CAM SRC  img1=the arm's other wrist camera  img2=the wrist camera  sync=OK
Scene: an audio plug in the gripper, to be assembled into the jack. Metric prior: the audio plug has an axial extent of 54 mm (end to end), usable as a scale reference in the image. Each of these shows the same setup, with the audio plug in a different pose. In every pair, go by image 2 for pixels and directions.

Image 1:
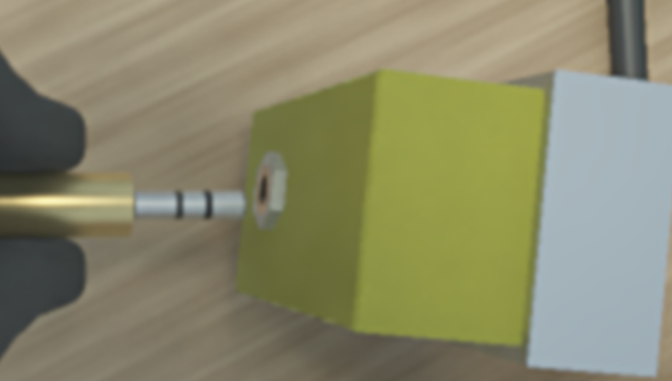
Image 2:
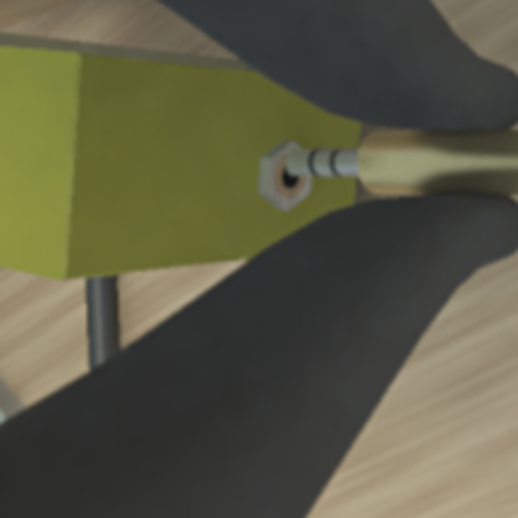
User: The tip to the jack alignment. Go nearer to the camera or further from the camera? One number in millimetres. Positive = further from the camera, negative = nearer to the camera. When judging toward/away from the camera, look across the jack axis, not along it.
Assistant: 3.4
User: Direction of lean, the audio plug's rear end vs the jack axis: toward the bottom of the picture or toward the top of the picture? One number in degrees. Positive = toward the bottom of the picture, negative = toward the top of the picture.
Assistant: -6
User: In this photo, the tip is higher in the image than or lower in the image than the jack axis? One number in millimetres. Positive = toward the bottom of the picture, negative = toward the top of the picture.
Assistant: -1.8
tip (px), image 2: (292, 162)

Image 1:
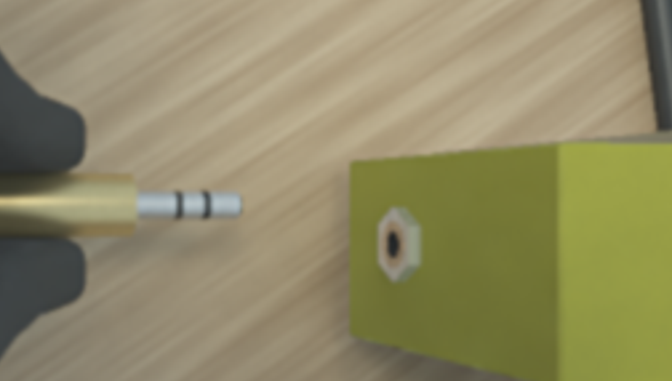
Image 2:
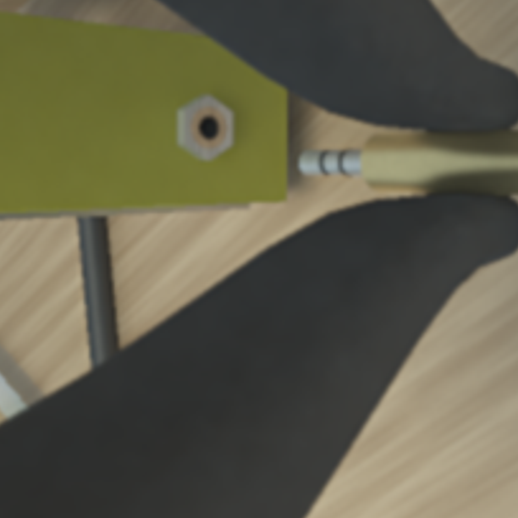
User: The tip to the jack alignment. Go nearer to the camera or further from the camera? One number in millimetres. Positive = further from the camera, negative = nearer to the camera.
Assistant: 0.5
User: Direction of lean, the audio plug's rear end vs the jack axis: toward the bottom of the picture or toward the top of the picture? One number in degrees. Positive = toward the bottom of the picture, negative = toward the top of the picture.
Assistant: 0
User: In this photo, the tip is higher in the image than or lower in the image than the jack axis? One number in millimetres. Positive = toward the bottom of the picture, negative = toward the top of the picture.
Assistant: 5.1
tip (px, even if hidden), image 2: (306, 162)

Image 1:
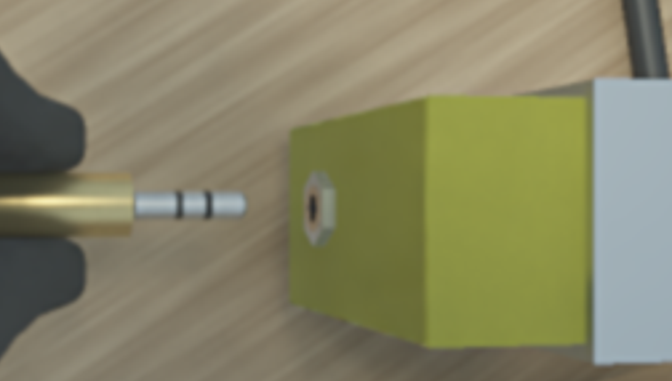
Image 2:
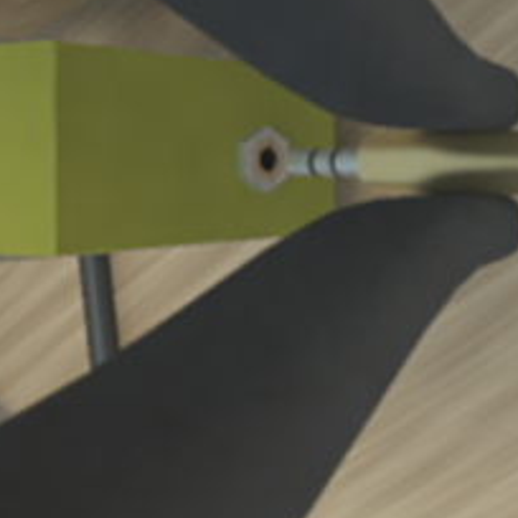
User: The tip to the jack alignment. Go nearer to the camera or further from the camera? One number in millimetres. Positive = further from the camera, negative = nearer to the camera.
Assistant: 6.7
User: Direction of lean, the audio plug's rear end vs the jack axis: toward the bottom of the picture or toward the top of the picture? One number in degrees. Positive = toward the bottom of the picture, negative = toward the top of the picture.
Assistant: 0
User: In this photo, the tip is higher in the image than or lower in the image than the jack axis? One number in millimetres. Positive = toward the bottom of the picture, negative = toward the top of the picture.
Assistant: 0.4
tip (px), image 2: (292, 162)

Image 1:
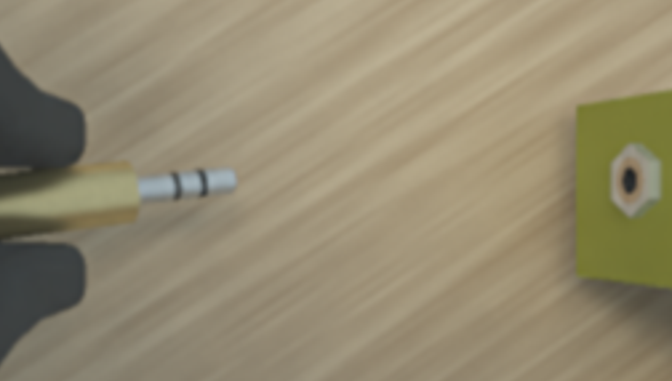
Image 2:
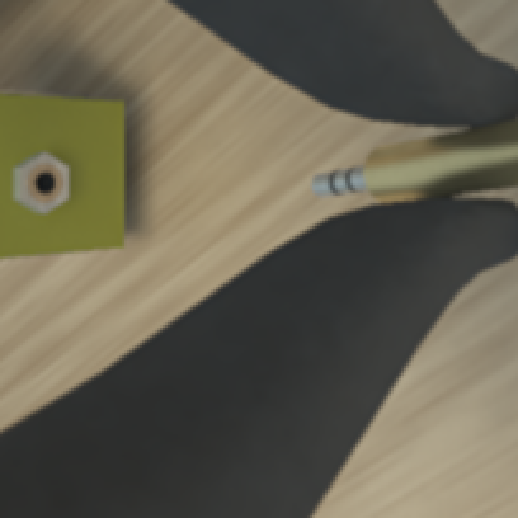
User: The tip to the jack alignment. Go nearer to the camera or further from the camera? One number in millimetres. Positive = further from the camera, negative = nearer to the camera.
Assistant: -2.7
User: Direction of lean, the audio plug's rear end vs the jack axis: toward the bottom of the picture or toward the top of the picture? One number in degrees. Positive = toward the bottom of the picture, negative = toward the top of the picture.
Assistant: -6
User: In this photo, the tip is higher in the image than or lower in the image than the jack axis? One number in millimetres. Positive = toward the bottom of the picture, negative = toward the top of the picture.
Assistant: -0.1
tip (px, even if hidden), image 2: (319, 185)
